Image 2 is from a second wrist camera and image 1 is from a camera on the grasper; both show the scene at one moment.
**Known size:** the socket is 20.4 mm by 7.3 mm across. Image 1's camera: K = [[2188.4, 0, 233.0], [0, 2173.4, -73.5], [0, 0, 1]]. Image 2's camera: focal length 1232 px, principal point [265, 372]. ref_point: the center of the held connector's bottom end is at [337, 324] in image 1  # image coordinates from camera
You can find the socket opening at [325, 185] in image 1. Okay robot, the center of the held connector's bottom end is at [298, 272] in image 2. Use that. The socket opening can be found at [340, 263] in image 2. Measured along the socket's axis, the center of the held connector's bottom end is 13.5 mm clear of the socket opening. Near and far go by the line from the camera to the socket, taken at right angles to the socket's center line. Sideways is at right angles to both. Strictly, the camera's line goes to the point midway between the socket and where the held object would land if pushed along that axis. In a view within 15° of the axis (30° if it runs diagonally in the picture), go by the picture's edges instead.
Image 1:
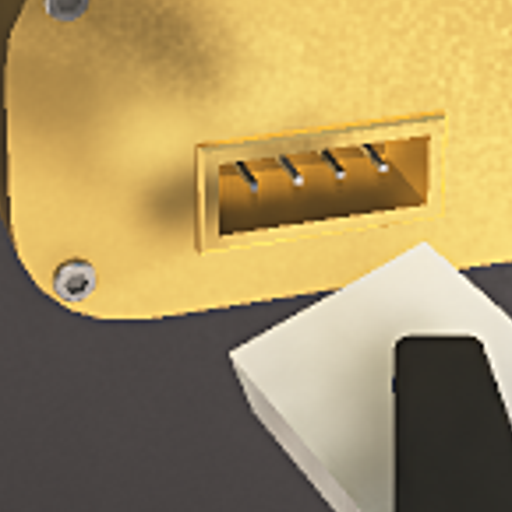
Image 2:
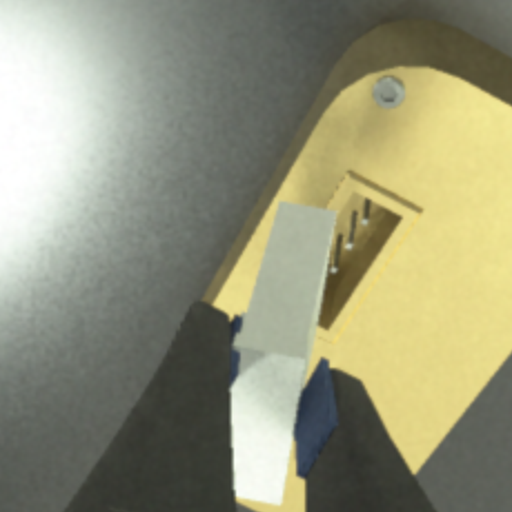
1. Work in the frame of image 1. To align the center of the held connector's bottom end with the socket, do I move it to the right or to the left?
right
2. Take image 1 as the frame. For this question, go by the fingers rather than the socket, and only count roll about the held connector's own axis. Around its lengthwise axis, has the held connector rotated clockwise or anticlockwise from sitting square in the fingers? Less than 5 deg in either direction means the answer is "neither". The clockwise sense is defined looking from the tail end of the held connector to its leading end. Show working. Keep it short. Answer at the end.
Across its leading end, its midline runs from [239, 380] to [433, 269]
Square in the fingers, that would run from [233, 348] to [438, 301]
So it's rolled about 20° anticlockwise
Final answer: anticlockwise
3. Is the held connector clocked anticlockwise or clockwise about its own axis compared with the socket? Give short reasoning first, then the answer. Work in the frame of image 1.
Across its leading end, its midline runs from [239, 380] to [433, 269]
Matched to the socket, that would run from [233, 348] to [438, 301]
So it's rolled about 20° anticlockwise
Final answer: anticlockwise
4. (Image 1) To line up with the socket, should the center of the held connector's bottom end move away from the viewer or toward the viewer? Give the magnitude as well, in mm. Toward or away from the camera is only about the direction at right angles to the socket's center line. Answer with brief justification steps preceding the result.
Image 1: leading end at [337, 324], socket at [325, 185]
Image 2: leading end at [298, 272], socket at [340, 263]
Let g be the gap along the axis, d the offset away from image 1's camera, and s the offset to the right in image 1
s ≈ -6.4 mm
In image 1 it looks 10.2 mm out along the axis: 0.55 g + 0.83 d + 0.02 s = 10.2
In image 2 it looks -4.8 mm across the axis (right is positive): -0.98 d + 0.21 s = -4.8
Solving: g = 13.5 mm, d = 3.5 mm
Final answer: toward, 3.5 mm
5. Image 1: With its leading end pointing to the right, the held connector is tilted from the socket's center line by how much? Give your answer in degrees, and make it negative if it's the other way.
-6
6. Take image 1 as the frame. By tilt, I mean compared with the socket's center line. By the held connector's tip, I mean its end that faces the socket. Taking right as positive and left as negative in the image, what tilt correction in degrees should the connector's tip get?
6°
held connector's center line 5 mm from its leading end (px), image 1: [363, 351]
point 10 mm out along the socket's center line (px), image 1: [363, 235]
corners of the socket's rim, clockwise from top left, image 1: [218, 164], [430, 134], [427, 204], [219, 236]
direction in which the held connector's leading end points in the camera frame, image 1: [-0.40, -0.30, 0.87]
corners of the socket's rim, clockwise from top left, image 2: [353, 190], [403, 217], [328, 331], [280, 307]
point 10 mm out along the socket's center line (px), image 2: [333, 303]
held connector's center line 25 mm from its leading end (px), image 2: [262, 410]
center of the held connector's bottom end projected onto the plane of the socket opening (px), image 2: [310, 221]
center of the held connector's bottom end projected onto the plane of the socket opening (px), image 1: [287, 251]
